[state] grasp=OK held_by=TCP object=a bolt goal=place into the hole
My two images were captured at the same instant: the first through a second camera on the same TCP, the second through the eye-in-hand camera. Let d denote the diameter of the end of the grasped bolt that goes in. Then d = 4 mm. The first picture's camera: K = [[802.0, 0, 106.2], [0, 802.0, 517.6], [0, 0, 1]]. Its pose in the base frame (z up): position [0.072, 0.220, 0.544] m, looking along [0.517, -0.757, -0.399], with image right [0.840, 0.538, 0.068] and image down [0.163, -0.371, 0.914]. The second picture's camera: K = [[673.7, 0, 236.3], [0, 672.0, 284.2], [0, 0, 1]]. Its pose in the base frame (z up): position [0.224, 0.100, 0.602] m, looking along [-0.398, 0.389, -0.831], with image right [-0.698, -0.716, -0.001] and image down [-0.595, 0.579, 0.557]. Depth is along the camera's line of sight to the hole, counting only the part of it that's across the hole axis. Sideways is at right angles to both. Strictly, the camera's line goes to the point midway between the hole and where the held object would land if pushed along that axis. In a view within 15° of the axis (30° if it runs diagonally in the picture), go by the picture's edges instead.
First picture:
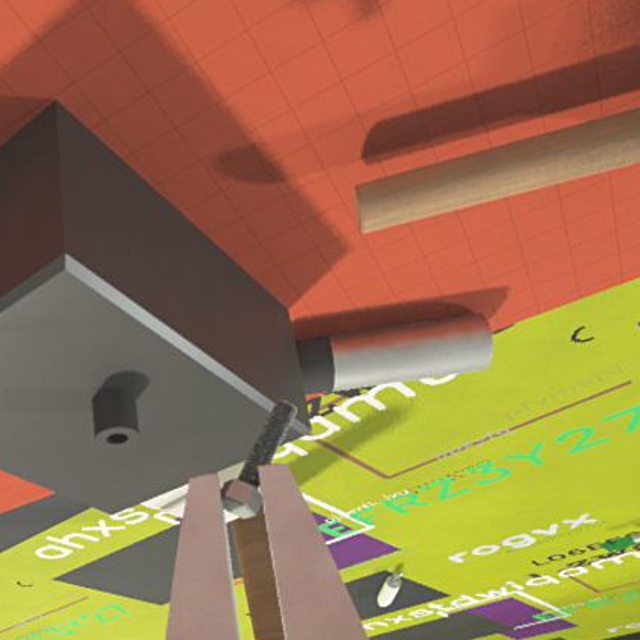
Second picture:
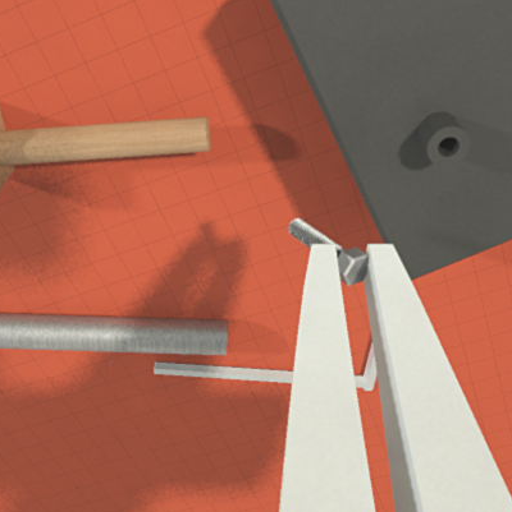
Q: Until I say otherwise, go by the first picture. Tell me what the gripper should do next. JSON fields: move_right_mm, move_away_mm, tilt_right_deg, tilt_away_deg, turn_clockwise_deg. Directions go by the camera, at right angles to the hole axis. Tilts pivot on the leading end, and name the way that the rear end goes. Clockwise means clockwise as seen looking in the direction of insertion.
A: {"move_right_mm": -31.3, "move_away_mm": 16.9, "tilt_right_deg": 32, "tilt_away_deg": -1, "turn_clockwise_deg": 0}
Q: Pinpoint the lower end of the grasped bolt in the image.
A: (286, 406)
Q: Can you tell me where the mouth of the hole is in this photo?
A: (117, 439)
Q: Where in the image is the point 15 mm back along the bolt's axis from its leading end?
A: (249, 480)
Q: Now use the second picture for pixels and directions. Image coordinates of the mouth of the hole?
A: (448, 147)
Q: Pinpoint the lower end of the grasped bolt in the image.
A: (295, 226)
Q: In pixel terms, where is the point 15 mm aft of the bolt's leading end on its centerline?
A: (340, 258)
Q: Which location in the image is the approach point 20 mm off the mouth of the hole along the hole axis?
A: (476, 188)
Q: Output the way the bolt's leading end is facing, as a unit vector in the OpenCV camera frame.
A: [-0.54, -0.48, 0.69]
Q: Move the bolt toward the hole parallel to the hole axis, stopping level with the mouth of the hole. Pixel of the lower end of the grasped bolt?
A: (292, 209)
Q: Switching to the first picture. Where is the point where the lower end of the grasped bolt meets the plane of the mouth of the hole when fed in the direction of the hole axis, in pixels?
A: (279, 368)
